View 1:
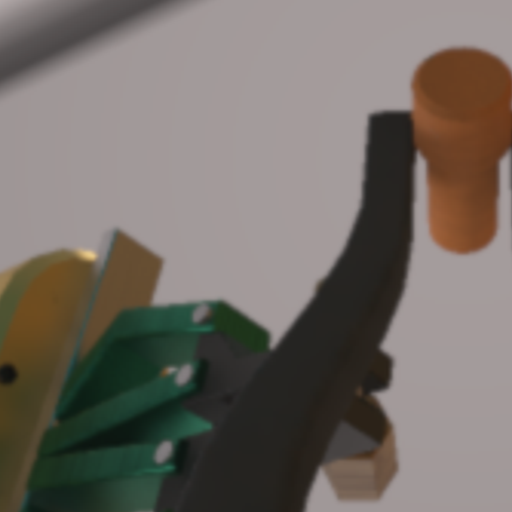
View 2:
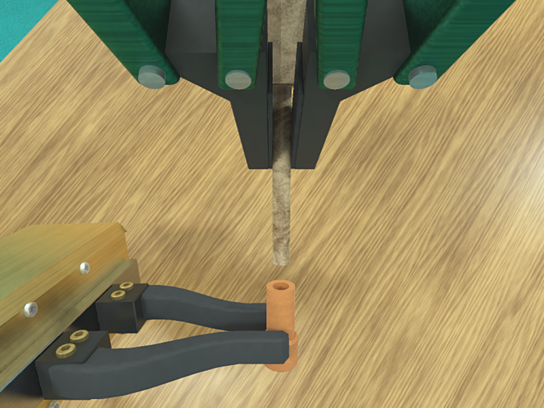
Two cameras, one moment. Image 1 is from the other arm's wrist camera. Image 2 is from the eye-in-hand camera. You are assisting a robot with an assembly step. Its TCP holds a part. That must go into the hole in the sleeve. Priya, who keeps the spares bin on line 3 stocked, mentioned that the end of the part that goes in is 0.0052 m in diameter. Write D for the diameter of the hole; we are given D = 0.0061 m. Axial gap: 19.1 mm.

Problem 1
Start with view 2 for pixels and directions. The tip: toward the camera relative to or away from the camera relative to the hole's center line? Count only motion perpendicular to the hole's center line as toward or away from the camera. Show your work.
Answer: View 2: tip at [281, 262], hole at [280, 286]
View 1: tip at [330, 288], hole at [463, 225]
Let g be the gap along the axis, d the offset away from view 2's camera, and s the offset to the right in view 2
s ≈ 0.0 mm
In view 2 it looks 7.0 mm out along the axis: 0.89 g + 0.45 d = 7.0
In view 1 it looks -22.1 mm across the axis (right is positive): 1.0 d + 0.05 s = -22.1
Solving: g = 19.0 mm, d = -22.1 mm
Answer: toward
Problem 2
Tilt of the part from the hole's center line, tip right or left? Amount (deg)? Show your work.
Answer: Tip at [281, 262]
50 mm back along its center line: [282, 86]
If it were straight, that would be at [282, 86]
The difference has a component of 0.0 px right
At about 3.78 px/mm, that's 0.0 / 3.78 = 0.0 mm
Its rear end leans asin(0.0 / 50) = 0° that way
Answer: 0°
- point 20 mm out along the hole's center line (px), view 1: [463, 297]
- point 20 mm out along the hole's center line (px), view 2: [281, 234]
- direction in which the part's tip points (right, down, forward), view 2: [0.00, 0.97, 0.26]
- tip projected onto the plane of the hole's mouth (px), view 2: [280, 319]
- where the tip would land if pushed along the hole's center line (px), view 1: [318, 219]
